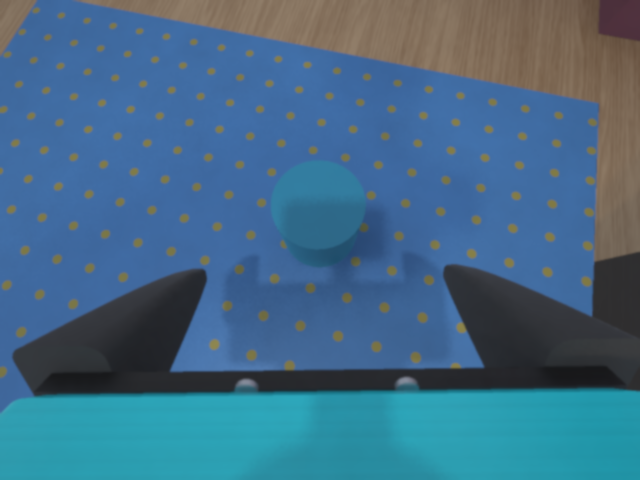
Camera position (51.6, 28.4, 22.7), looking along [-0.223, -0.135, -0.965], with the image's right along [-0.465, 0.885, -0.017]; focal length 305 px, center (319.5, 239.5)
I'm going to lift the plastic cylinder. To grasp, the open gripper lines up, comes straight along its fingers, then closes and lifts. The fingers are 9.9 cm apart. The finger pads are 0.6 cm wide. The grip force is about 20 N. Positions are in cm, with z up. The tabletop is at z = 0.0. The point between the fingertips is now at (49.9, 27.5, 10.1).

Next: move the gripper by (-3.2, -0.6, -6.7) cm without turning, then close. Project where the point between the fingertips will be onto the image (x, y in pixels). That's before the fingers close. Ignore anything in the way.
(339, 241)

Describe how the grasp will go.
A finger catches its edge, and pushes it aside.
